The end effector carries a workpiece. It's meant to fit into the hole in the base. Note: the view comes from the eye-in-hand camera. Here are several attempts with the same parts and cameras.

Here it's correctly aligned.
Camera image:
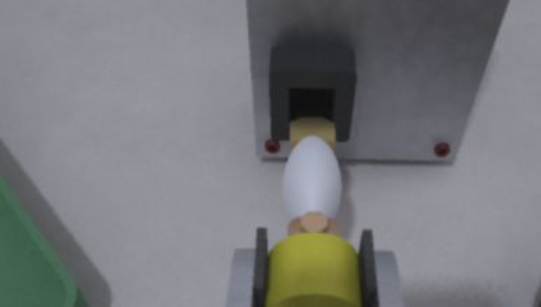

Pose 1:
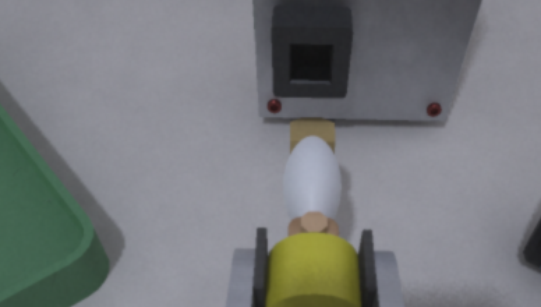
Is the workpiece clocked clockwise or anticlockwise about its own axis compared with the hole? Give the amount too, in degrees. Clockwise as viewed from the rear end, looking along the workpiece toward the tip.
0 degrees
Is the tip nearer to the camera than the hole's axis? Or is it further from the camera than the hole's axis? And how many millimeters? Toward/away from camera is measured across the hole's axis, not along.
0.0 mm
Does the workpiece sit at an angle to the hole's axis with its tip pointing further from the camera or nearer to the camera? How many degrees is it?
0 degrees
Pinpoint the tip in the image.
(311, 125)

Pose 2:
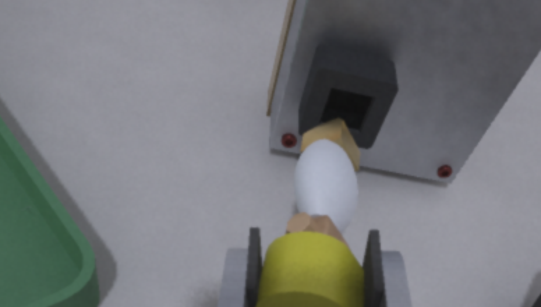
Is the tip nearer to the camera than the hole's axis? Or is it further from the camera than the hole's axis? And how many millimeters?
nearer, 2.1 mm
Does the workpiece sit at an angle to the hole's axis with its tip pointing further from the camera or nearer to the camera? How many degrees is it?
further, 2 degrees
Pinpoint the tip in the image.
(334, 128)

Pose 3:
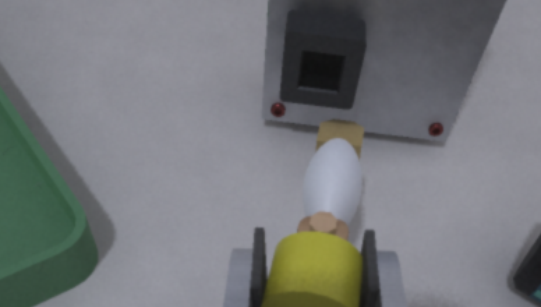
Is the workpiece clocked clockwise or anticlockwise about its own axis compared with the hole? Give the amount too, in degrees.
anticlockwise, 5 degrees
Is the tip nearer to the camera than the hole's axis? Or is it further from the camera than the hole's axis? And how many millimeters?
nearer, 0.1 mm
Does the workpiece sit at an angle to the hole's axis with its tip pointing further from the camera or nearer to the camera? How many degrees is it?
further, 1 degree
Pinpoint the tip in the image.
(343, 128)

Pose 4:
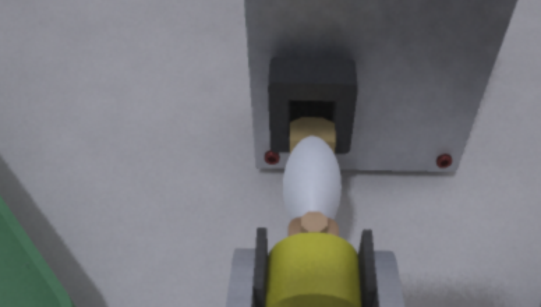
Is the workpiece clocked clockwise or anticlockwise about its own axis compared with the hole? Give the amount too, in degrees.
0 degrees
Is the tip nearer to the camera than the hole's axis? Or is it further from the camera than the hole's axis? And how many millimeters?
0.0 mm
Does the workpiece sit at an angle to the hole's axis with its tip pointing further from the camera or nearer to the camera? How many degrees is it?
0 degrees
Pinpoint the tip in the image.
(311, 125)

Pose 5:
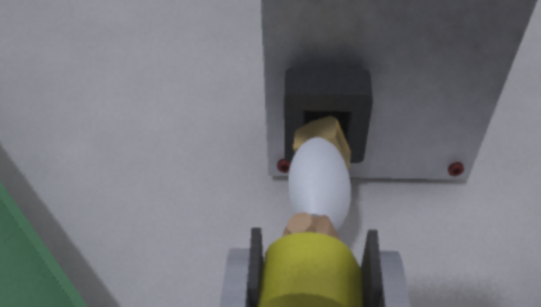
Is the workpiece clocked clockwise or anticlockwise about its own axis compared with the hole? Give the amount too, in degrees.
anticlockwise, 24 degrees
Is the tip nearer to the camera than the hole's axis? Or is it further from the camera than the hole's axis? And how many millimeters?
nearer, 2.0 mm
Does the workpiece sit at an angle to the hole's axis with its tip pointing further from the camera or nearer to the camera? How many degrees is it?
further, 1 degree
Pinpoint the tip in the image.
(324, 126)
